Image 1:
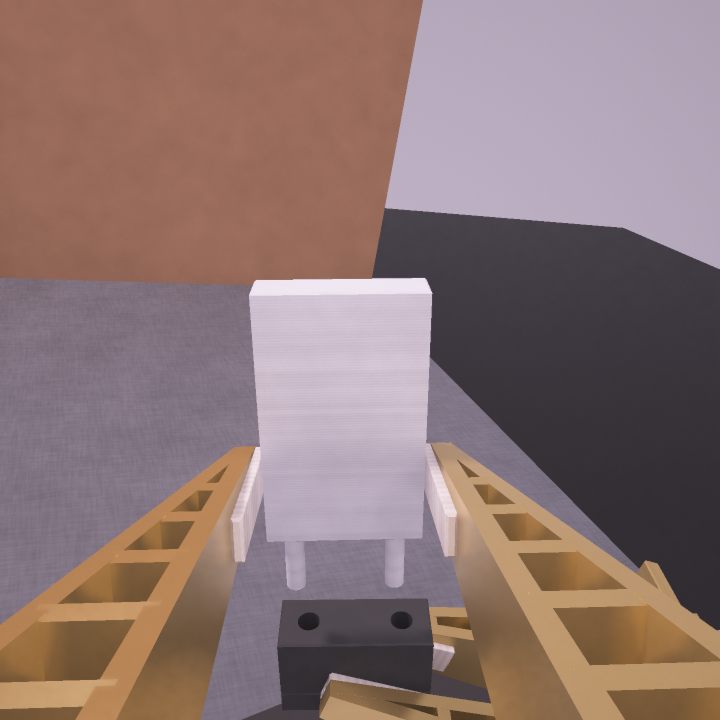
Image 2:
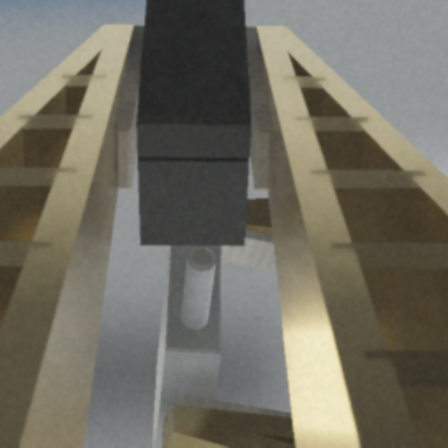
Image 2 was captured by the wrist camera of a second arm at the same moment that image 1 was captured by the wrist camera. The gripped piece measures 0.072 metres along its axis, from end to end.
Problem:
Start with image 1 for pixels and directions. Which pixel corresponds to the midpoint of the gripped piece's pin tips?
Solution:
(345, 584)
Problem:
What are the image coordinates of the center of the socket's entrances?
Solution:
(355, 620)
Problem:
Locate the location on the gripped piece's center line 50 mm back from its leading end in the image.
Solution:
(342, 391)
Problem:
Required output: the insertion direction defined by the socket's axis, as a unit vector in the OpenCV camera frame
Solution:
[0.00, 0.89, 0.46]
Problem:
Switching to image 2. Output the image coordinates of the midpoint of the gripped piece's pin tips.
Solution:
(203, 198)
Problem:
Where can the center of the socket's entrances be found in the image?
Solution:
(193, 147)
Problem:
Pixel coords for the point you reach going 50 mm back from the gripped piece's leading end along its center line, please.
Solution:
(181, 376)
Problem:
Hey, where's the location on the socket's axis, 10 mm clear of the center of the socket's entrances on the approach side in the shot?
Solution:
(193, 192)
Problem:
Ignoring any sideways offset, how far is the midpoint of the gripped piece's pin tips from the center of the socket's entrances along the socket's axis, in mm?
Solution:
14 mm
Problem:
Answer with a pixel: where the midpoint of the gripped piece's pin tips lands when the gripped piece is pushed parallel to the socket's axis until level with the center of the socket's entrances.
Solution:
(204, 137)
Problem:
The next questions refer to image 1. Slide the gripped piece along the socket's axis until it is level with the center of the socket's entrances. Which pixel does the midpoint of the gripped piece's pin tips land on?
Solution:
(346, 626)
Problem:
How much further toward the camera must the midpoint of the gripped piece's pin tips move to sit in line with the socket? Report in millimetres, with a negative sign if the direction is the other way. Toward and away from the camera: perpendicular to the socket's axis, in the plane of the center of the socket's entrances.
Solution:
-2
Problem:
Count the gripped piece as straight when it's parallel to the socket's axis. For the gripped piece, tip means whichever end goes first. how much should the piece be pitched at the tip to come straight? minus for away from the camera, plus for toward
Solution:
-4°
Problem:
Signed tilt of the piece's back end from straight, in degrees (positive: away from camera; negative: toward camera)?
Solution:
+4°
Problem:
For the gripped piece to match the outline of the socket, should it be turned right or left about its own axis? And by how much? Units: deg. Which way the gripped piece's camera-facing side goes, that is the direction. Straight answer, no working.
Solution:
Left, 1°
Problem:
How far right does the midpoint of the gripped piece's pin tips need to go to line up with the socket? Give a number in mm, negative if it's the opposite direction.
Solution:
2
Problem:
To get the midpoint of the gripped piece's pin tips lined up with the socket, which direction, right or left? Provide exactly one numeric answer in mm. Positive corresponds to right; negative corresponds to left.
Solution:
2
